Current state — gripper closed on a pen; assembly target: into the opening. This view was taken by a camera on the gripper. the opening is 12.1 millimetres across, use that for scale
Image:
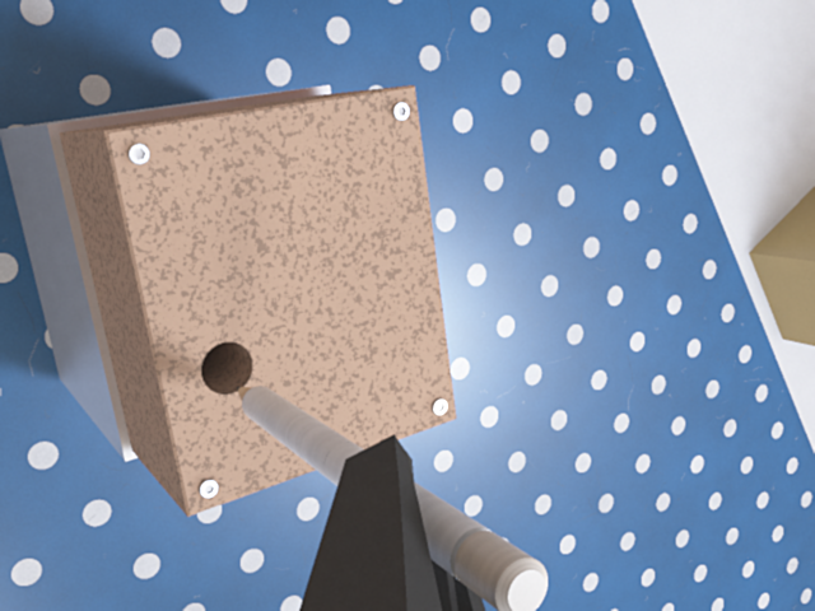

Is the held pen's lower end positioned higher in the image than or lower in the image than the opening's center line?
Lower
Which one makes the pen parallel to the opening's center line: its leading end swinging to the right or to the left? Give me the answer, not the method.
Left
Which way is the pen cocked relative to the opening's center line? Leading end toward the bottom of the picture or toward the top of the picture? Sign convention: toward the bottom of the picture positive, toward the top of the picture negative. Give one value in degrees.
2
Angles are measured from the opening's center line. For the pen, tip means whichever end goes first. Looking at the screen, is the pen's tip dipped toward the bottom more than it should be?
Yes
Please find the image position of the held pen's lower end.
(237, 388)
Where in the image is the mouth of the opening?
(227, 368)
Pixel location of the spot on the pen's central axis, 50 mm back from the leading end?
(326, 450)
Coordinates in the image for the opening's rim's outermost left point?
(200, 371)
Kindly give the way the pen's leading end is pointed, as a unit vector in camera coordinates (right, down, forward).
[-0.46, -0.13, 0.88]
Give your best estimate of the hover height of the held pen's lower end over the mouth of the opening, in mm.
6.9 mm
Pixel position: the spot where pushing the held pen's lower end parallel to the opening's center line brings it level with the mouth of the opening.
(227, 380)
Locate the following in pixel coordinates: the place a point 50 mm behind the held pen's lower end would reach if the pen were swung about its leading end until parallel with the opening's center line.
(341, 457)
